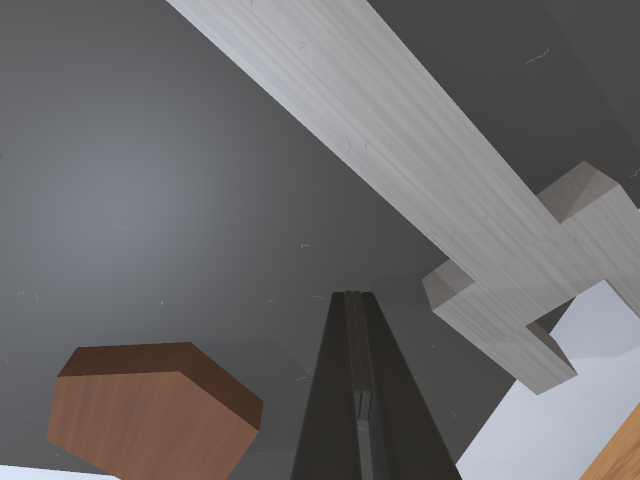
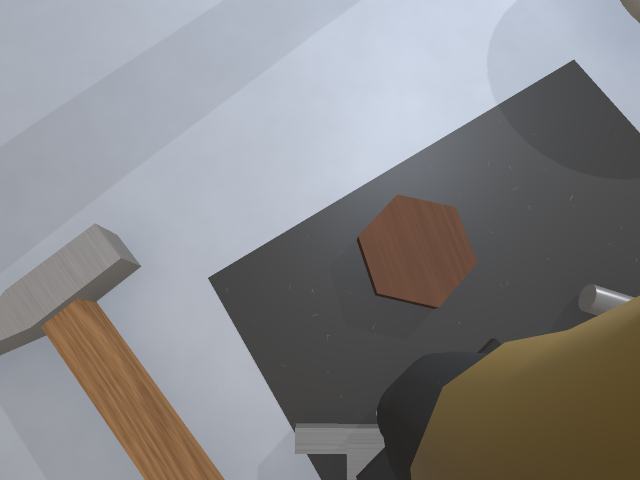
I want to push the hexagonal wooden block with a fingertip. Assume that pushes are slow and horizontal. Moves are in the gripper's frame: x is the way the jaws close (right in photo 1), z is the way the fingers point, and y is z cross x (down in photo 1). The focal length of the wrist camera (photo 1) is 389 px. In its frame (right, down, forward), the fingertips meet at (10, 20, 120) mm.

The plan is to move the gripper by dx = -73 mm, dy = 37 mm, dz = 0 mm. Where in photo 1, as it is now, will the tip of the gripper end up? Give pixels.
(143, 379)

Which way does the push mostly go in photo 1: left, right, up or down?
left

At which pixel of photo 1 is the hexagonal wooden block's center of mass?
(157, 420)

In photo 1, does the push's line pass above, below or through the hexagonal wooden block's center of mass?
Above it

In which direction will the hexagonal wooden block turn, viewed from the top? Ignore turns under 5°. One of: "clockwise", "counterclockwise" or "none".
counterclockwise

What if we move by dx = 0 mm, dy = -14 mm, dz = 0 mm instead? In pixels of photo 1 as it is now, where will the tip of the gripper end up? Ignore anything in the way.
(354, 267)

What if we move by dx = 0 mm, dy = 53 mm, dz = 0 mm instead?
(344, 407)
